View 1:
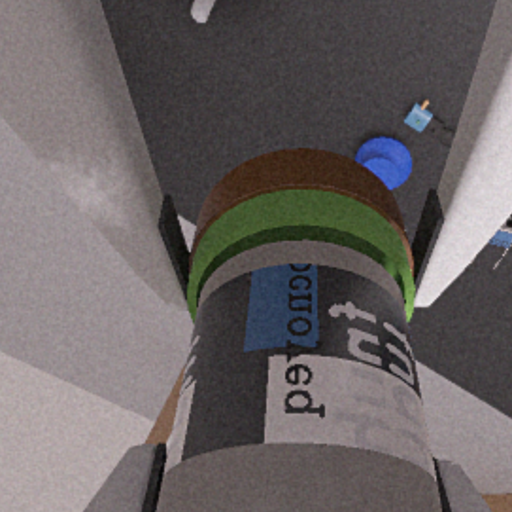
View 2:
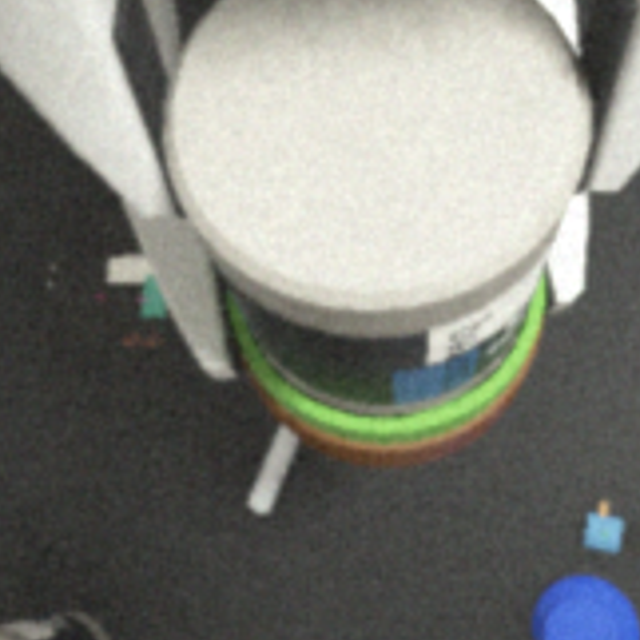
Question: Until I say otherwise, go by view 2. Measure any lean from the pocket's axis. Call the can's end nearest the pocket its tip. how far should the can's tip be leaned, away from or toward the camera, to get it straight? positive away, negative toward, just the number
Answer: -2°

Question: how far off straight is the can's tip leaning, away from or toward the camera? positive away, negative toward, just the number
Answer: +2°
